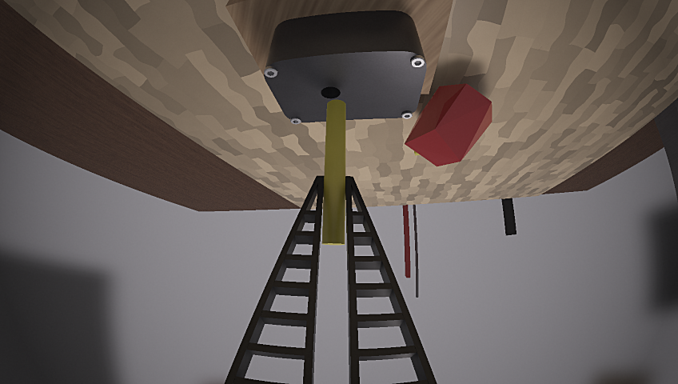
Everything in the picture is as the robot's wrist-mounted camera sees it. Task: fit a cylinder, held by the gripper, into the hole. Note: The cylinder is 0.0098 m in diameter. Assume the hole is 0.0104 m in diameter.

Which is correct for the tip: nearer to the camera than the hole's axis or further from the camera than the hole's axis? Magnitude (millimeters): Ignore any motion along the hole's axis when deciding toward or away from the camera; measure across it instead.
Further, 0.6 mm
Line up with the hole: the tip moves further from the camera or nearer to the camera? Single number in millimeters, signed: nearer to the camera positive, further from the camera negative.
0.6
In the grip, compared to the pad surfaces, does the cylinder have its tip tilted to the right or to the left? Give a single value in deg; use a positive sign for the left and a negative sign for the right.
0
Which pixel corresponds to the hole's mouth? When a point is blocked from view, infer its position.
[330, 92]
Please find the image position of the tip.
[336, 105]
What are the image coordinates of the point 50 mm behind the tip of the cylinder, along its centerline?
[334, 199]
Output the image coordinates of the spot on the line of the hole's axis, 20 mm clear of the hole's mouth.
[329, 124]
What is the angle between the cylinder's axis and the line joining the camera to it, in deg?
54 degrees
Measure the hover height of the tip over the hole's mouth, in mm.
7.7 mm
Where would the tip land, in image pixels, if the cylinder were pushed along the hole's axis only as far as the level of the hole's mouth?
[336, 93]
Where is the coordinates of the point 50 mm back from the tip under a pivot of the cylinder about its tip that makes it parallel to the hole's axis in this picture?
[335, 199]
